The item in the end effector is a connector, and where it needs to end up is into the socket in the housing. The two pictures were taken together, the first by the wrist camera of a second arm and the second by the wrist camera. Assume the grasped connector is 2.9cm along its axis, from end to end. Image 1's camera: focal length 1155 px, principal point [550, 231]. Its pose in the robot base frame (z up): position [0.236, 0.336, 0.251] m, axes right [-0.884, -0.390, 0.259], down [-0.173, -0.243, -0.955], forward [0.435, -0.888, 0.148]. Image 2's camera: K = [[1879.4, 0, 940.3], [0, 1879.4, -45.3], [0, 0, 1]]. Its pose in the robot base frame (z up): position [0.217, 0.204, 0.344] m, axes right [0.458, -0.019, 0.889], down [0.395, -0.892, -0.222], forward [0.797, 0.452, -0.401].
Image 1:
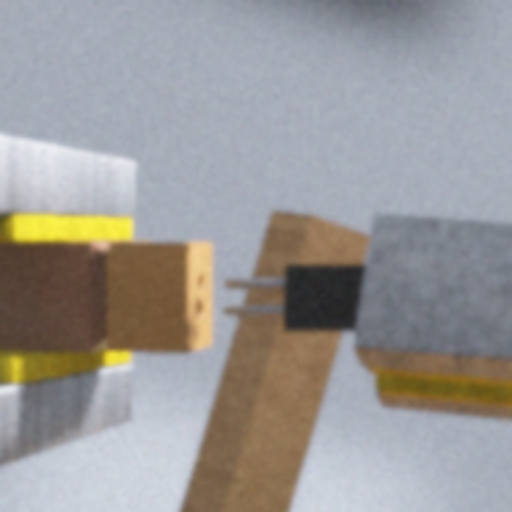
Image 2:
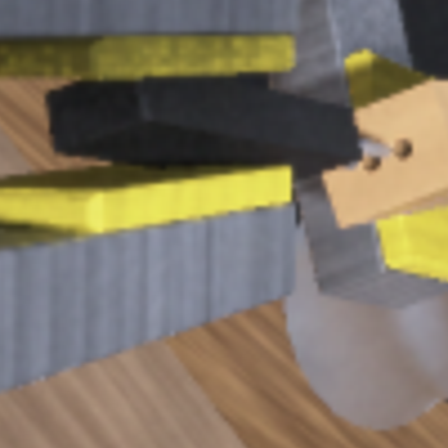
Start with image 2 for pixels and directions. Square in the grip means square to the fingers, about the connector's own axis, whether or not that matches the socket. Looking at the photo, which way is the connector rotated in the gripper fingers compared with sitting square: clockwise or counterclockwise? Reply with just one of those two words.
counterclockwise
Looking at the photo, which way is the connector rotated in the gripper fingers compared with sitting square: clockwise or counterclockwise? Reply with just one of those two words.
counterclockwise
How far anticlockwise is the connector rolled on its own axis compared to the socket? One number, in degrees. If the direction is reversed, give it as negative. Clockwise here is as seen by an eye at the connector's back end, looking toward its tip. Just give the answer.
-3
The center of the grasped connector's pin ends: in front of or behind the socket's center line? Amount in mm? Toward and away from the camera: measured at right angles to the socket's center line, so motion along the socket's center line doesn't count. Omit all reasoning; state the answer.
0 mm
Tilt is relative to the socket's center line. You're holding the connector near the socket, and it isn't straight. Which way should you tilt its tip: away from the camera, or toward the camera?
away
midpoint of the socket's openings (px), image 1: [200, 295]
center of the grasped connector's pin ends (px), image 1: [225, 296]
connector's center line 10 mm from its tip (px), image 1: [328, 297]
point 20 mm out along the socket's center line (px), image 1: [415, 298]
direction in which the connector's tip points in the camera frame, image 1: [-0.99, 0.00, 0.15]
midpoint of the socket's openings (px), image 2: [384, 154]
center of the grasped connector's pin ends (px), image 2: [368, 157]
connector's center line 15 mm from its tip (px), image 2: [244, 134]
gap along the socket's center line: 2 mm
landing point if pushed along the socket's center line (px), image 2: [384, 155]
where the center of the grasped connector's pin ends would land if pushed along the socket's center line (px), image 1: [200, 296]
